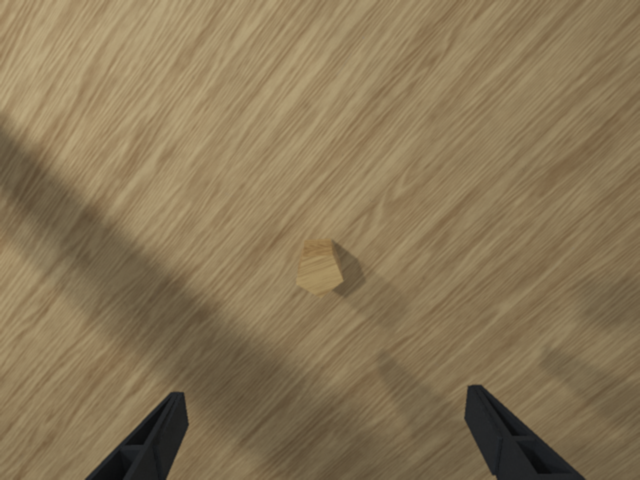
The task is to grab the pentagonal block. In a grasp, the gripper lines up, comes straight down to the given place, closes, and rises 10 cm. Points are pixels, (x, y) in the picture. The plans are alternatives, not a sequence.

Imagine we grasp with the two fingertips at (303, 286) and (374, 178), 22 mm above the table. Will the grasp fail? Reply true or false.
false

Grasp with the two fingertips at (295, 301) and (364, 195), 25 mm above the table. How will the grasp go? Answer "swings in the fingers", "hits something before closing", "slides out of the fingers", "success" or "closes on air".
success

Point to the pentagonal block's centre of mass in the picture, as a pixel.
(319, 265)

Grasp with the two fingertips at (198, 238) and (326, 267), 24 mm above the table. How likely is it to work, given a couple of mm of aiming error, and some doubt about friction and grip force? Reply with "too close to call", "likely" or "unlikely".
unlikely

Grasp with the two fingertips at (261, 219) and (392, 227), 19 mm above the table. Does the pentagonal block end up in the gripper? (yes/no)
no

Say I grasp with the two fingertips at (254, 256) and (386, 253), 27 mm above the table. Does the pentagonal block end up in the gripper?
Yes

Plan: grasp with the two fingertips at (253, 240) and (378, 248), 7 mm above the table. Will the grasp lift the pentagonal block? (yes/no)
yes

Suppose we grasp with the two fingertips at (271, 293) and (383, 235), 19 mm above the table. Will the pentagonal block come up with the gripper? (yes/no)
yes

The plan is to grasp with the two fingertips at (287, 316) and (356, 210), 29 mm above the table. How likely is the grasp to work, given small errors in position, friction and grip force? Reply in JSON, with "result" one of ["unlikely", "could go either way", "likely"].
{"result": "likely"}
